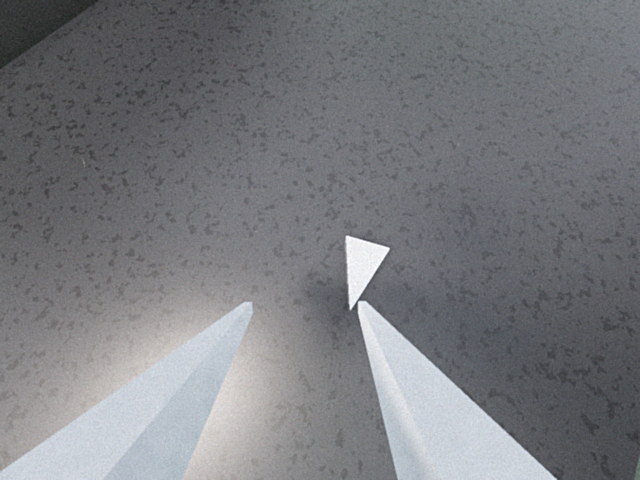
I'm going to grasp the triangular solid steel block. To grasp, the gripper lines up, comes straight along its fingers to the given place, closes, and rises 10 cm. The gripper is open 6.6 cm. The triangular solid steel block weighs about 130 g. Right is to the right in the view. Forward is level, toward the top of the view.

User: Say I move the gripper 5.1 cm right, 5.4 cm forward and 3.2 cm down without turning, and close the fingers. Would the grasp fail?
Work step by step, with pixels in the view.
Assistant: Open fingertips: (331, 239) and (411, 238)
Their height above the table: 2.4 cm
Way in: clear.
Between the pads: nothing. They close 0.8 cm short of it.
Answer: Yes
